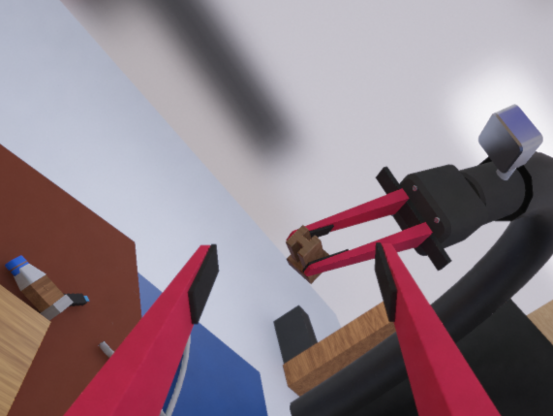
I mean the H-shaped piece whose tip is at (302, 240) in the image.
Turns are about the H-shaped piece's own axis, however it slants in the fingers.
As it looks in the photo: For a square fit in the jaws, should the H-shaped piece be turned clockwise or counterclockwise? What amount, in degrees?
Clockwise, 18 degrees
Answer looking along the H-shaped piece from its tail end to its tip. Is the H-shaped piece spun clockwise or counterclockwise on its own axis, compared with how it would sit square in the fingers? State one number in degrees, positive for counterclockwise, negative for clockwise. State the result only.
-18
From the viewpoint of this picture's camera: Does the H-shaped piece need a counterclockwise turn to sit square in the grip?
No
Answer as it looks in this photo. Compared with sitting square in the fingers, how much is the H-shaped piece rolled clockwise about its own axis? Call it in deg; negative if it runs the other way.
-18
